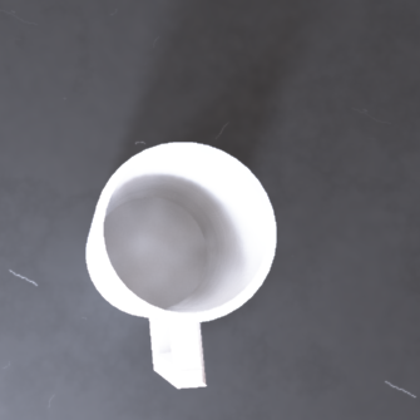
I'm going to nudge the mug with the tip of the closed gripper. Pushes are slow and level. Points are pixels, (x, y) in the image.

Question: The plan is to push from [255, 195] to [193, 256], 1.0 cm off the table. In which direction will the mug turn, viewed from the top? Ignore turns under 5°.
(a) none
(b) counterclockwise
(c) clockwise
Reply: c
